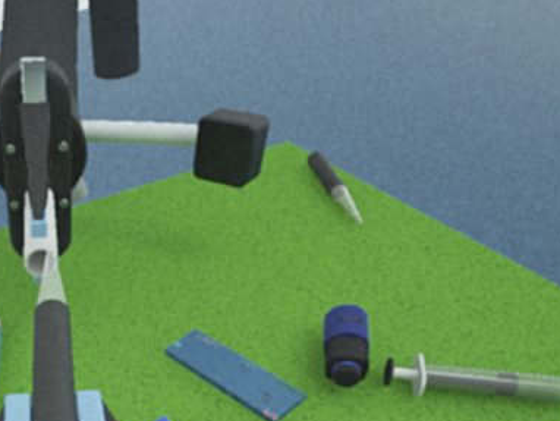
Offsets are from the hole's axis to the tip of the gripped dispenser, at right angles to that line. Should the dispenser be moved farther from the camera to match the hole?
Yes

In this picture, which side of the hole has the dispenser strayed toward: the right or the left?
It has strayed toward the right.
